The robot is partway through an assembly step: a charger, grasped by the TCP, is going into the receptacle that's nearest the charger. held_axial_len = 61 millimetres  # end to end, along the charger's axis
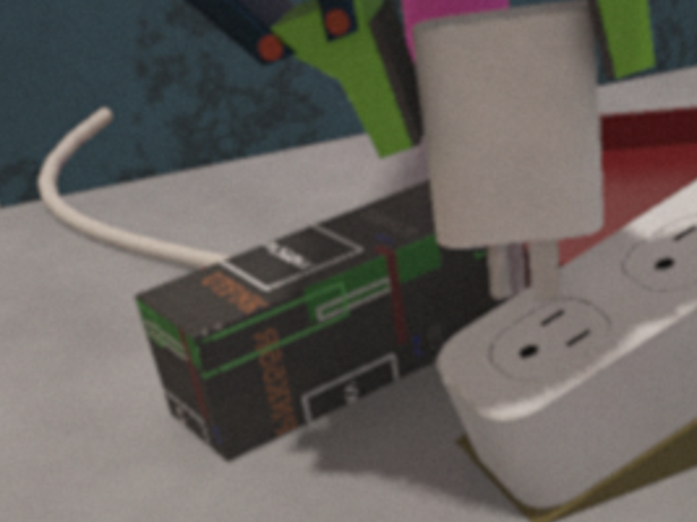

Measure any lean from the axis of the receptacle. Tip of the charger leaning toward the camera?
Yes
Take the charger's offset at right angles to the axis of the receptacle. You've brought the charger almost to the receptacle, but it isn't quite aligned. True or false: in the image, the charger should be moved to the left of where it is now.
False
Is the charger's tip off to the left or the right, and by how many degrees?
The left, 15°
